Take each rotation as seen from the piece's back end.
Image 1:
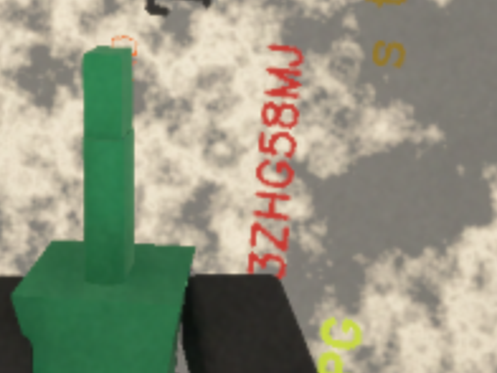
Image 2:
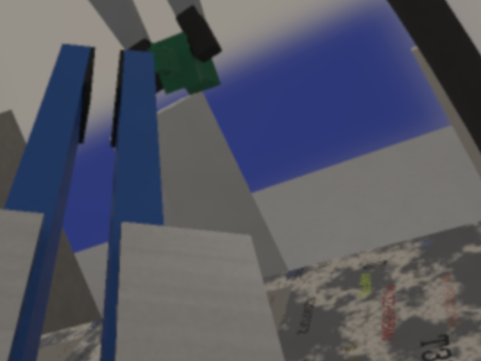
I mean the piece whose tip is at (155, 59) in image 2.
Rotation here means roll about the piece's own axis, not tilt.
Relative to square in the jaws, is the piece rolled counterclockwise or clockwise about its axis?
counterclockwise

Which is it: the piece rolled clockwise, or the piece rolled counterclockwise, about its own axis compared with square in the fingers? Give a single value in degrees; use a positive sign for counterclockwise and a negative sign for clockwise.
13
